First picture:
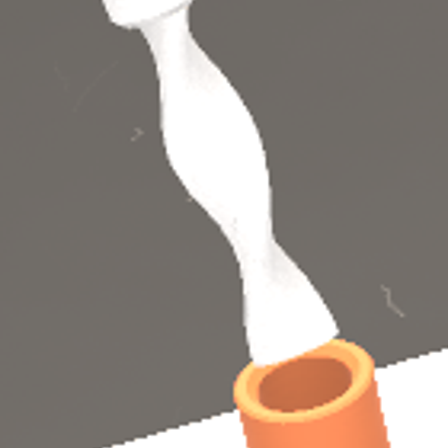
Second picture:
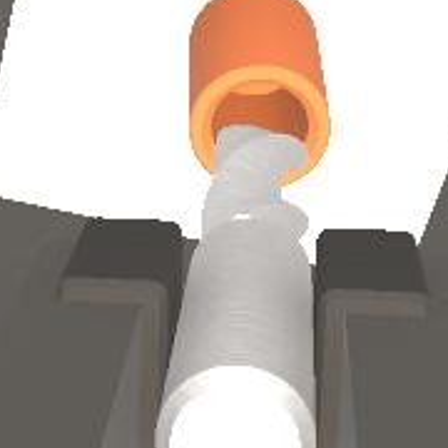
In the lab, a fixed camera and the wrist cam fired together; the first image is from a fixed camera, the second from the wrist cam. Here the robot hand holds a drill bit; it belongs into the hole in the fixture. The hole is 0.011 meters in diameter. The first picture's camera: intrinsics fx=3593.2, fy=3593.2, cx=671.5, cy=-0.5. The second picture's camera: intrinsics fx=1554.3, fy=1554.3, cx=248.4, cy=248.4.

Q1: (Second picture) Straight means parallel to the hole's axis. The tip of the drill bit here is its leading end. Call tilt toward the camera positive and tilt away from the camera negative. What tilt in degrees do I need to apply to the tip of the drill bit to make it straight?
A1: +16°
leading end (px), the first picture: (296, 348)
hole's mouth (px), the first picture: (303, 377)
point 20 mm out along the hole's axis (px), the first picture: (269, 230)
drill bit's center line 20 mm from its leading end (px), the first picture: (232, 191)
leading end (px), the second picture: (261, 149)
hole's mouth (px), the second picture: (260, 131)
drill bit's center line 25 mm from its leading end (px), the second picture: (255, 213)
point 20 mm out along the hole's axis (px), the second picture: (267, 228)
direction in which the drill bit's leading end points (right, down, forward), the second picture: [0.03, -0.30, 0.95]
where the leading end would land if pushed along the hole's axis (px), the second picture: (260, 131)
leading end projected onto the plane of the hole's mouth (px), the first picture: (303, 377)
